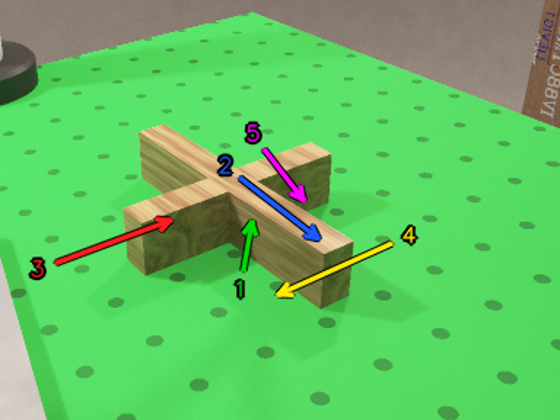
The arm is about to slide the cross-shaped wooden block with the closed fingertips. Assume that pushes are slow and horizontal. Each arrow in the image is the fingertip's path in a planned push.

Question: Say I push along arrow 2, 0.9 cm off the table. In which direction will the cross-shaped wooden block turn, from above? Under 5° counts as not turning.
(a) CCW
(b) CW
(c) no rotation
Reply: b
